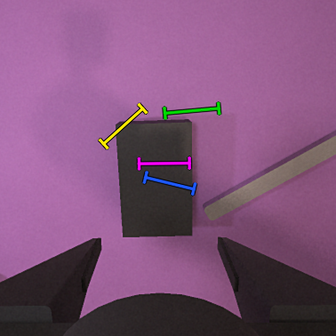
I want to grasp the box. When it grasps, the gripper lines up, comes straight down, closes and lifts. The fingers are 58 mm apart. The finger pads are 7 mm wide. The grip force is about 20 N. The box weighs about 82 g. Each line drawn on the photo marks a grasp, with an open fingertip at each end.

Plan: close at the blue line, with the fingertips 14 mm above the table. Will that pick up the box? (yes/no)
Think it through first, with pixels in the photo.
Open fingertips: [145, 177] and [193, 189]
Way in: a finger hits the box at [143, 184].
Answer: no
